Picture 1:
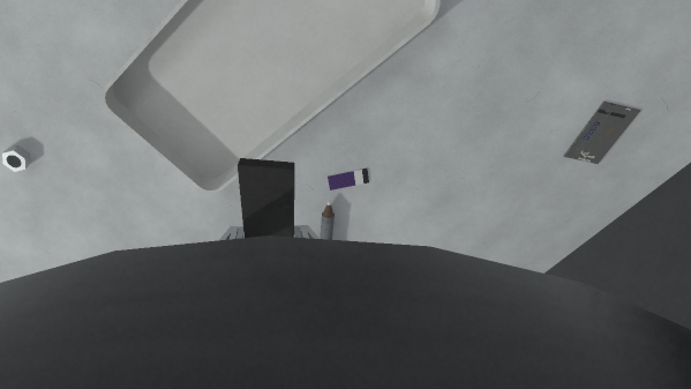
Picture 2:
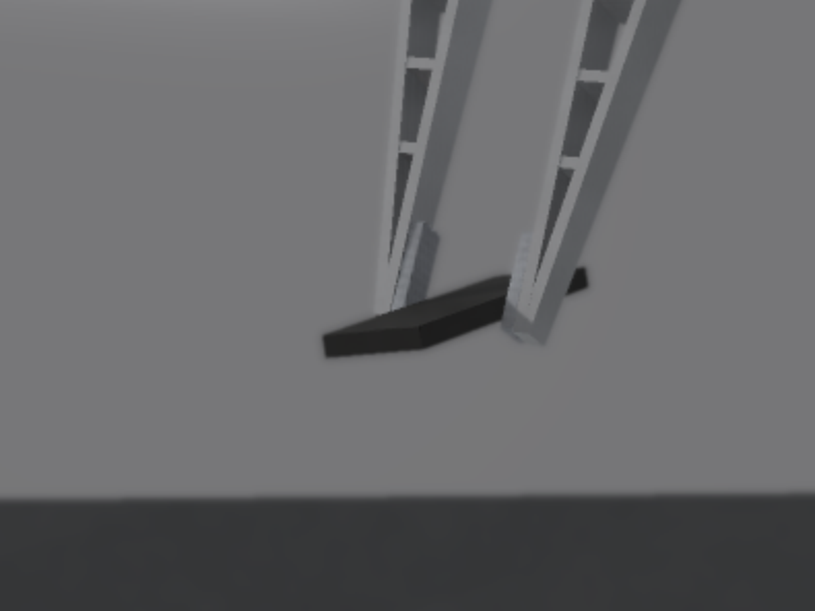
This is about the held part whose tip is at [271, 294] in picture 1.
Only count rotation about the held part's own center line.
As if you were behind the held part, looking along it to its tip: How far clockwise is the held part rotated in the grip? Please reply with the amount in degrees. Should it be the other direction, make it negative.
+12
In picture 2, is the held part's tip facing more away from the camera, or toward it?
Toward
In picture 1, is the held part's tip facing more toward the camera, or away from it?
Away
